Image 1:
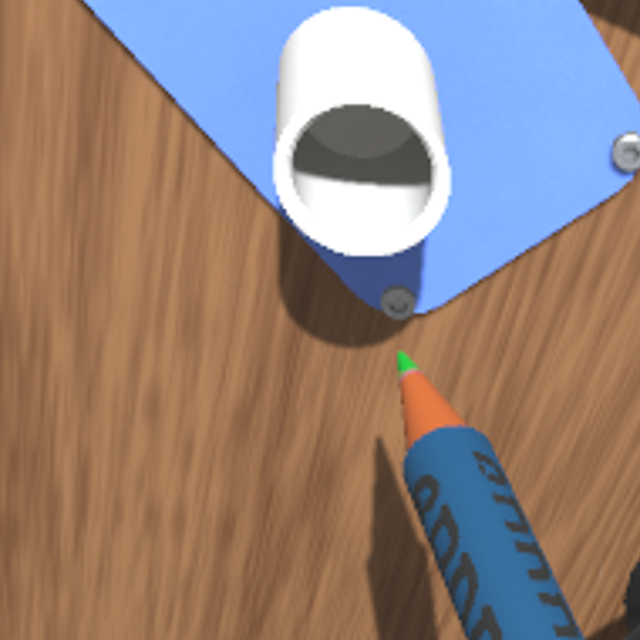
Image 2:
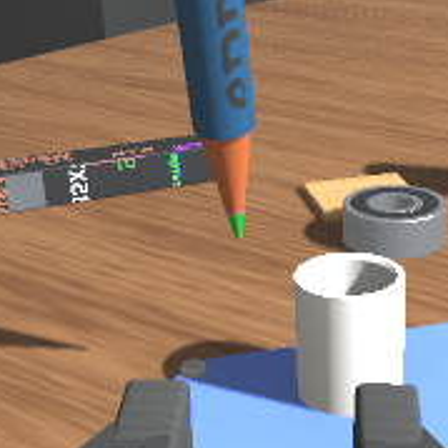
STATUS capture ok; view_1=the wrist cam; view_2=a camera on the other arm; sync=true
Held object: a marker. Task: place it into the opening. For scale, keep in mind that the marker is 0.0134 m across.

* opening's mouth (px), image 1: (363, 178)
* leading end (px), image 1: (401, 354)

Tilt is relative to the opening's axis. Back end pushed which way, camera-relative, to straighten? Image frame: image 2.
Away from the camera.

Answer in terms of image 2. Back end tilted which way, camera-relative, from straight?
Toward the camera.
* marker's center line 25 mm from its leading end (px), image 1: (442, 449)
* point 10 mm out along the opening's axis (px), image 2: (349, 233)
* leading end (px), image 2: (238, 237)

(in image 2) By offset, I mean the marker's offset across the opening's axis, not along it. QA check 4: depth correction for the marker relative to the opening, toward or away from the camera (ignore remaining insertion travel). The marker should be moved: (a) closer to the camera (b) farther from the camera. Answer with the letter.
a
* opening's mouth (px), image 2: (349, 274)

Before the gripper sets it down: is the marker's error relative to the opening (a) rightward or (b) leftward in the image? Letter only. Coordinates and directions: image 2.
b

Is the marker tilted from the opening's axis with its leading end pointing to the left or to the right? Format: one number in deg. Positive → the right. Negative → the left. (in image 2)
2.7

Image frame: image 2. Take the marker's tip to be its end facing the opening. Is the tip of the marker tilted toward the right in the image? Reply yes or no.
yes
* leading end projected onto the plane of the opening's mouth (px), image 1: (398, 328)
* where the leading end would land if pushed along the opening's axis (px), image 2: (239, 267)
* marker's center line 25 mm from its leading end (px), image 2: (226, 139)
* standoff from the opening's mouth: 7.3 mm
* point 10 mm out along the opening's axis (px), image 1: (365, 213)

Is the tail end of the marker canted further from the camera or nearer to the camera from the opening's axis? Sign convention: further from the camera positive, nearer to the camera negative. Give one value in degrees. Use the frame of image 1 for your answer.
-1.3
